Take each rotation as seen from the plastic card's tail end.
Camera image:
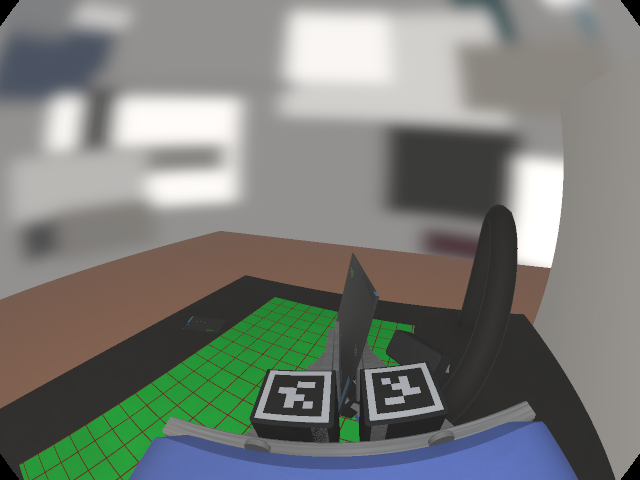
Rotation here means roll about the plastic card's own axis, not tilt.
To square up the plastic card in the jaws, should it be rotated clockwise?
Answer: No
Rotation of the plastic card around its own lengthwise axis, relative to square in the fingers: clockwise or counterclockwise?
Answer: Clockwise
